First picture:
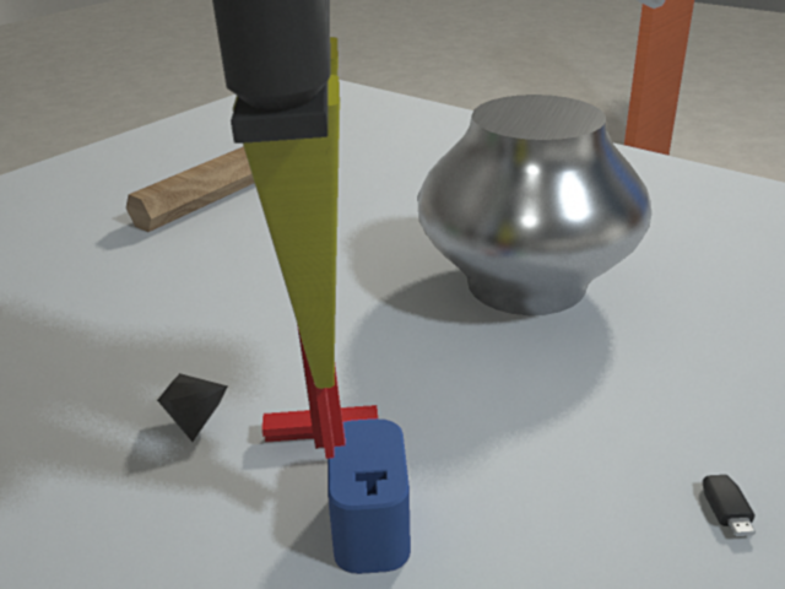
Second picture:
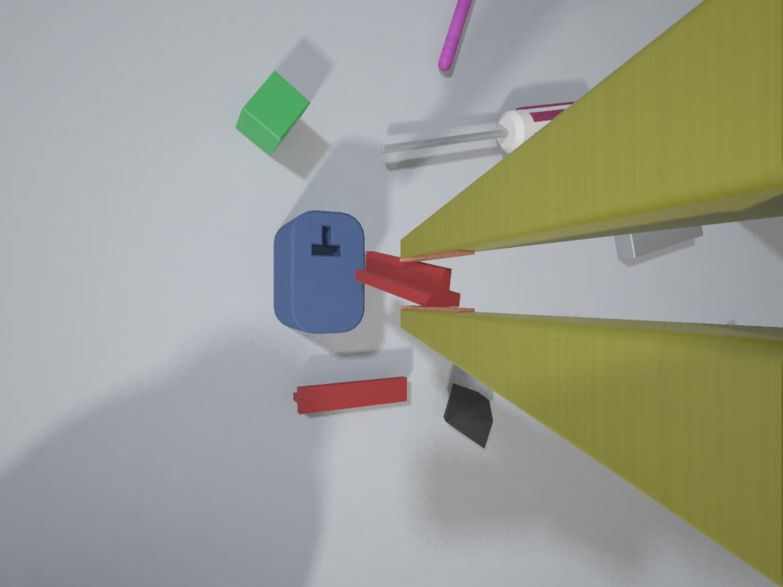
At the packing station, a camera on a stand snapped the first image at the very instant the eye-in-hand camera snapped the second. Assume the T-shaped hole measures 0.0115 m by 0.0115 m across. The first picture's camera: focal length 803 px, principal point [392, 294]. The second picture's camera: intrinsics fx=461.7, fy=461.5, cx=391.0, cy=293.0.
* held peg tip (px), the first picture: [330, 449]
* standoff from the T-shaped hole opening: 8.2 mm
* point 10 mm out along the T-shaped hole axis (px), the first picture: [369, 462]
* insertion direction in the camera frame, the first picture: [0.03, 0.85, 0.53]
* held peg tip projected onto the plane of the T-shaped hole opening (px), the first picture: [331, 466]
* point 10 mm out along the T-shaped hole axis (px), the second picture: [335, 237]
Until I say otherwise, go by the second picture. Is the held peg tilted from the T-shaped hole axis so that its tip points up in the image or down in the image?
up
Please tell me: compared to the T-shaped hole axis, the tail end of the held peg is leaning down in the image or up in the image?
down
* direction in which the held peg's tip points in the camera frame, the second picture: [-0.46, -0.18, 0.87]
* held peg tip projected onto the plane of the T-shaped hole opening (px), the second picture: [361, 266]
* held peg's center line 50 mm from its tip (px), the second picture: [442, 287]
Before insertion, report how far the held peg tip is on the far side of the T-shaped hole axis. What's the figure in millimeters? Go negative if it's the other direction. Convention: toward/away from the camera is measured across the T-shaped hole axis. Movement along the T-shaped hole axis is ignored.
11.3
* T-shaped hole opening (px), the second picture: [327, 240]
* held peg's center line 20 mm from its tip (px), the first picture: [323, 402]
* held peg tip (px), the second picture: [369, 265]
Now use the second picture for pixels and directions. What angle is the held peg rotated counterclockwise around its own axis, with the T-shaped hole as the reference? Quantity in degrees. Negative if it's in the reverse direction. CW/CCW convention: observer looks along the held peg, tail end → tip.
0
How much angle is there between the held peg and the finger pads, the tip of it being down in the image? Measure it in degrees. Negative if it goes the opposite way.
-10
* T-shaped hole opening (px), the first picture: [370, 482]
